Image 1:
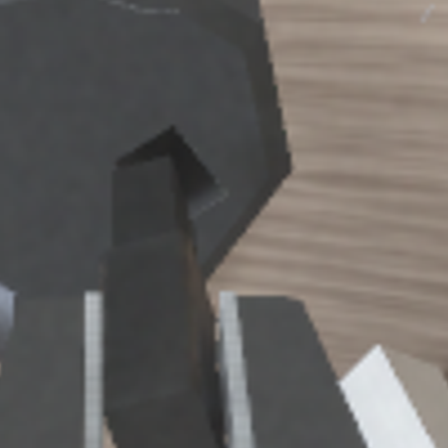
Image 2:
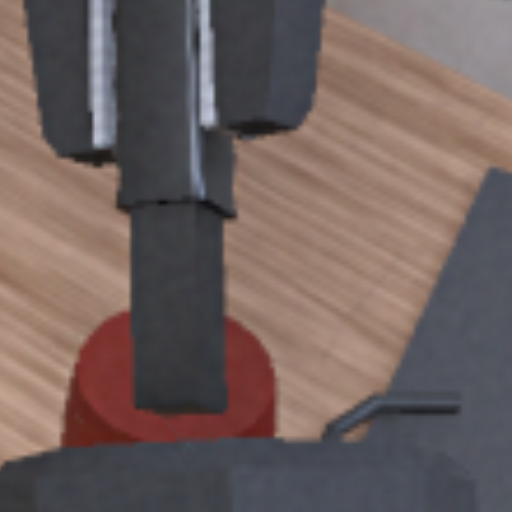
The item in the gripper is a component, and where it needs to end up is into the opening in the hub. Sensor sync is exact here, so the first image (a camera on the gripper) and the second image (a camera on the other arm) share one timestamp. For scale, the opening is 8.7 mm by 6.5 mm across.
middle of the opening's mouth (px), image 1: (170, 178)
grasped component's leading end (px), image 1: (153, 197)
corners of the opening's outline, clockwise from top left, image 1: (114, 163), (173, 126), (226, 194), (168, 230)
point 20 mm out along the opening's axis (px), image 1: (179, 292)
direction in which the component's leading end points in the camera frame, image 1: [0.04, -0.49, 0.87]
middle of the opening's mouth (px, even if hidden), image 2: (166, 463)
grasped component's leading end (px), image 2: (180, 410)
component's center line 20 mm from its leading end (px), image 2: (176, 165)
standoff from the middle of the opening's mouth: 4 mm
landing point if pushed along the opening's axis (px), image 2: (181, 462)
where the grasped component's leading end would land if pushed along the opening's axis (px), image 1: (151, 175)

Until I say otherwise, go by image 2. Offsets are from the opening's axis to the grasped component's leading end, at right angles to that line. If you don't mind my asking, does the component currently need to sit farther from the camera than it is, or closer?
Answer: farther

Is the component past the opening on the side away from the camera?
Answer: No

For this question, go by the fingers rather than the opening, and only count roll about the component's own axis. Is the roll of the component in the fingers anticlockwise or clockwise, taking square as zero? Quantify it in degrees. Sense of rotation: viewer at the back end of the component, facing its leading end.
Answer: 16° anticlockwise

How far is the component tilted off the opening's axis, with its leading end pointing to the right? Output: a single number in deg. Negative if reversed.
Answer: 0

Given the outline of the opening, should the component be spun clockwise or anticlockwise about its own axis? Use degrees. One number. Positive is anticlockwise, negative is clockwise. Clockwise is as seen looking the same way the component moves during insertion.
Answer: 18
